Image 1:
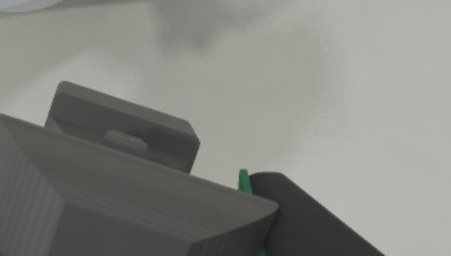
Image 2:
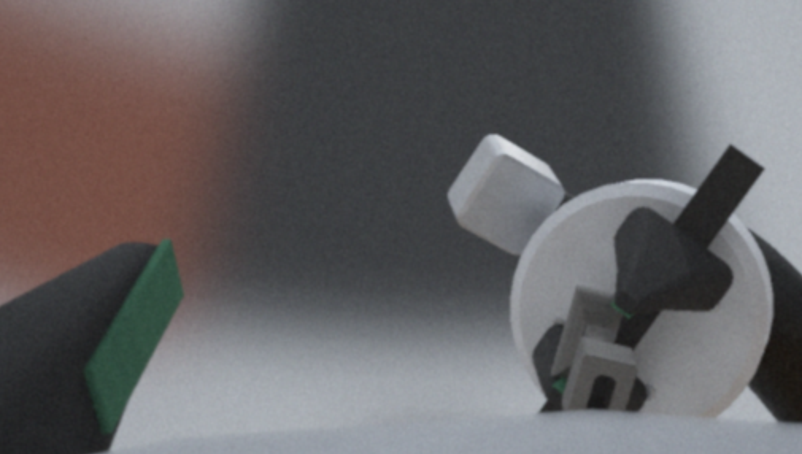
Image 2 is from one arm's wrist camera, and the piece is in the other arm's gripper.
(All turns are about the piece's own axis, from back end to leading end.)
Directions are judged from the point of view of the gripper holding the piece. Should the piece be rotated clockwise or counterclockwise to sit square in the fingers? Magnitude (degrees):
Counterclockwise, 18 degrees

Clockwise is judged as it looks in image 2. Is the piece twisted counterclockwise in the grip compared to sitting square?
Yes
